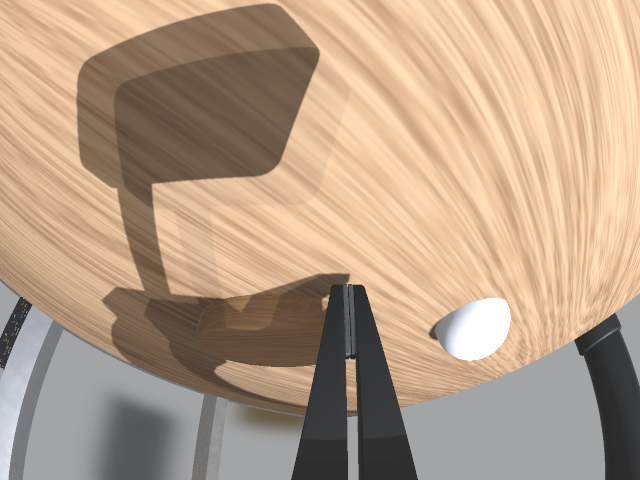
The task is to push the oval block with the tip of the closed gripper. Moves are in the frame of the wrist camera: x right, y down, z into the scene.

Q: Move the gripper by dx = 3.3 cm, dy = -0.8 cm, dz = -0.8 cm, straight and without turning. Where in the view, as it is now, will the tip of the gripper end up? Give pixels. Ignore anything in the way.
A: [430, 269]

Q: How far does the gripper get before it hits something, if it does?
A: All the way

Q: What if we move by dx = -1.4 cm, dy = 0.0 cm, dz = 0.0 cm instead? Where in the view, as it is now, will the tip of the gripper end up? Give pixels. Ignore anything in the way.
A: [312, 287]

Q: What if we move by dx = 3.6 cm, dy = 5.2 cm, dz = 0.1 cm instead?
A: [417, 387]
